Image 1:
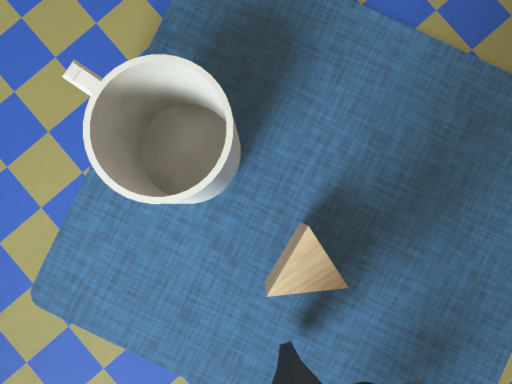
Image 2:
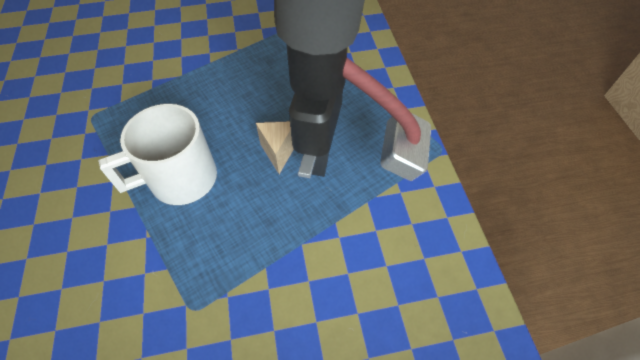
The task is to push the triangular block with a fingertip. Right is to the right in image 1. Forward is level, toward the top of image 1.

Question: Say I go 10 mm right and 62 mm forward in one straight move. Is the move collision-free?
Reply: No.
